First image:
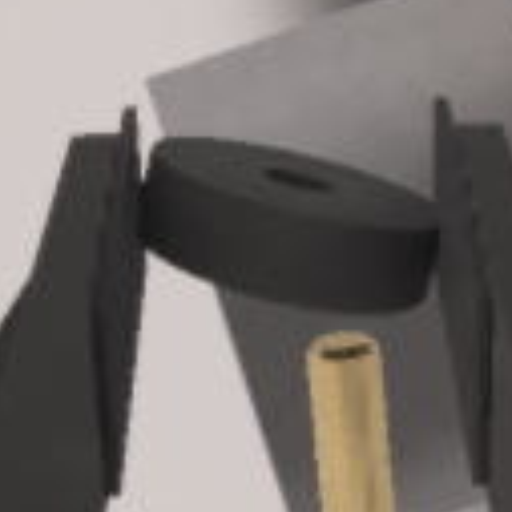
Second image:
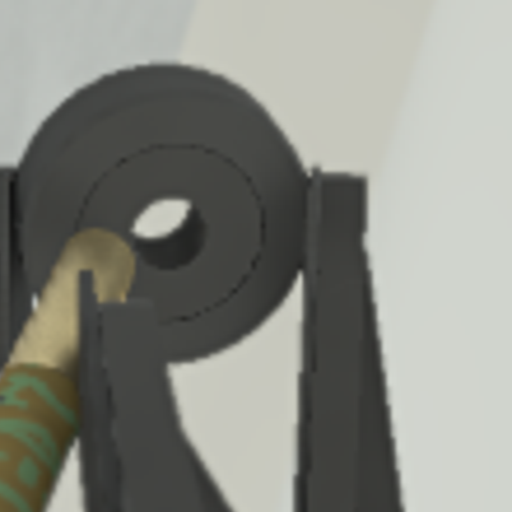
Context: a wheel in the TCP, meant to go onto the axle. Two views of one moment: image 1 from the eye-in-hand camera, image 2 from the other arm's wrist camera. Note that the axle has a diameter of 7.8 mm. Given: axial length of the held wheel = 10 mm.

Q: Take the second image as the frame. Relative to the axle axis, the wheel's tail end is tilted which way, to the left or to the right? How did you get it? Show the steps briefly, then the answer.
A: Leading end at x=169, y=235
10 mm back along its center line: x=152, y=201
If it were straight, that would be at x=183, y=200
The difference has a component of 28.1 px to the left
At about 9.08 px/mm, that's 28.1 / 9.08 = 3.1 mm
Its tail end leans asin(3.1 / 10) = 18° that way, so its leading end points to the right
Final answer: Left
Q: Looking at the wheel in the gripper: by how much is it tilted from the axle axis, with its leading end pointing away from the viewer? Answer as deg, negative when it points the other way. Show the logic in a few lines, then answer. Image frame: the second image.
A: Leading end at x=169, y=235
10 mm back along its center line: x=152, y=201
If it were straight, that would be at x=183, y=200
The difference has a component of 10.0 px away from the viewer
At about 8.46 px/mm, that's 10.0 / 8.46 = 1.2 mm
Its tail end leans asin(1.2 / 10) = 7° that way, so its leading end points toward the viewer
Final answer: -7
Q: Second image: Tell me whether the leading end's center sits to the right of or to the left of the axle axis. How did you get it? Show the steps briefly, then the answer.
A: Leading end at x=169, y=235, axle at x=99, y=260
Gap along the axis ≈ 8.9 mm
Pushed straight on, it lands at x=157, y=267
Its miss has a component of 56.1 px to the right
Scale that way ≈ 9.73 px/mm
Offset = 56.1 / 9.73 = 5.8 mm
Final answer: Right
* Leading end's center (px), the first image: x=278, y=266
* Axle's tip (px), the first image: x=342, y=340
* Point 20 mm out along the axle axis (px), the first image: x=324, y=156
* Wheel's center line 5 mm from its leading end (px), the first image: x=289, y=221
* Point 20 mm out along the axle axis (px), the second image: x=130, y=190
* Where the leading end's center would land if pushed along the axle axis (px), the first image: x=286, y=346
